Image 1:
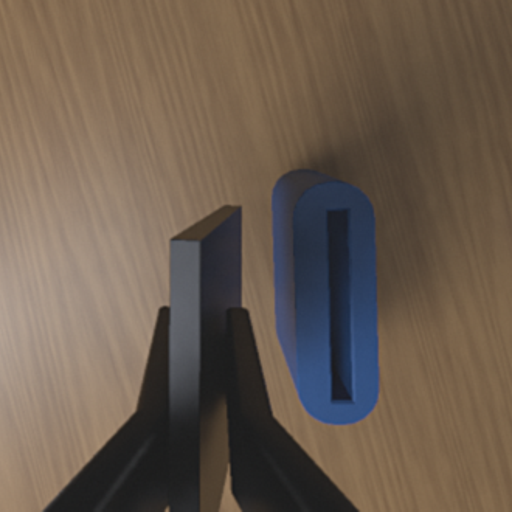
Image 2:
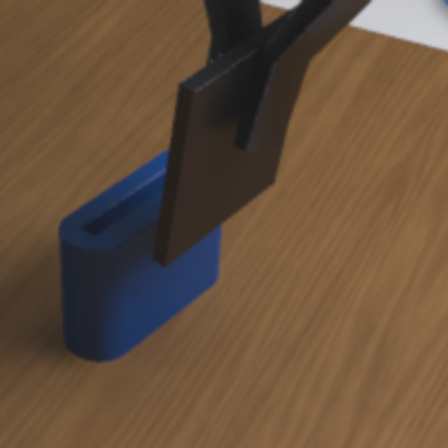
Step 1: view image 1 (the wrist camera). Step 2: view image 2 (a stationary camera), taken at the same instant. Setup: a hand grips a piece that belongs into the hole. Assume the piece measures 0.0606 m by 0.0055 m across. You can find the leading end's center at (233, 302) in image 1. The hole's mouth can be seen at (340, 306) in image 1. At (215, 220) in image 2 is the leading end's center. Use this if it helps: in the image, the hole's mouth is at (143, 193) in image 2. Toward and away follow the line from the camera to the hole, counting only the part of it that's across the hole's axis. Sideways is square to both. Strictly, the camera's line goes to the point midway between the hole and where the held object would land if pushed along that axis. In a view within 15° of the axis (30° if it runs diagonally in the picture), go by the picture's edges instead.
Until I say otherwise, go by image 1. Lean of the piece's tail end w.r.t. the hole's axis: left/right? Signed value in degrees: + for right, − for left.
-8

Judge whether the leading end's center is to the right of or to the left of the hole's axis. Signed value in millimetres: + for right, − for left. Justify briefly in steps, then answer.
Leading end at (233, 302), hole at (340, 306)
Gap along the axis ≈ 5.8 mm
Pushed straight in, it lands at (232, 296)
Its miss has a component of 93.6 px left
Scale that way ≈ 3.12 px/mm
Offset = 93.6 / 3.12 = 30.0 mm
=> -30.0

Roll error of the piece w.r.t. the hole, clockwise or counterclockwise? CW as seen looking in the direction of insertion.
Clockwise

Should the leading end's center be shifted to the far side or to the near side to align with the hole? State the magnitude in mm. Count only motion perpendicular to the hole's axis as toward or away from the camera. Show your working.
Image 1: leading end at (233, 302), hole at (340, 306)
Image 2: leading end at (215, 220), hole at (143, 193)
Let g be the gap along the axis, d the offset away from image 1's camera, and s the offset to the right in image 1
s ≈ -30.0 mm
In image 1 it looks -18.5 mm out along the axis: 0.41 g + 0.89 d + 0.19 s = -18.5
In image 2 it looks -8.3 mm out along the axis: 0.84 g + 0.53 d + 0.14 s = -8.3
Solving: g = 5.9 mm, d = -17.1 mm
=> 17.1 mm to the far side

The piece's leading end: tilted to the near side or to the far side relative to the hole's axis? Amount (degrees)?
8° to the far side
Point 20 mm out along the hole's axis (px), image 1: (360, 332)
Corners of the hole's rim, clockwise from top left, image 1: (327, 210), (348, 210), (353, 401), (332, 401)
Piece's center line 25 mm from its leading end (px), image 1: (221, 329)
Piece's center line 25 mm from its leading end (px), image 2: (226, 164)
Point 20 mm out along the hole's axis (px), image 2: (143, 142)
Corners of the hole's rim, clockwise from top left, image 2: (80, 227), (188, 154), (201, 160), (94, 234)
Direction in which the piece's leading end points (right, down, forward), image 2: [-0.17, 0.53, 0.83]
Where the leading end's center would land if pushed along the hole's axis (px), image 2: (214, 234)

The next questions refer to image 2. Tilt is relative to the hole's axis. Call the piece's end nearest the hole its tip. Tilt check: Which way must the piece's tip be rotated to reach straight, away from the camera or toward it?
The tip must be rotated 9° toward the camera.

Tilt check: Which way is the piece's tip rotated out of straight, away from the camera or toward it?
The tip is rotated 9° away from the camera.
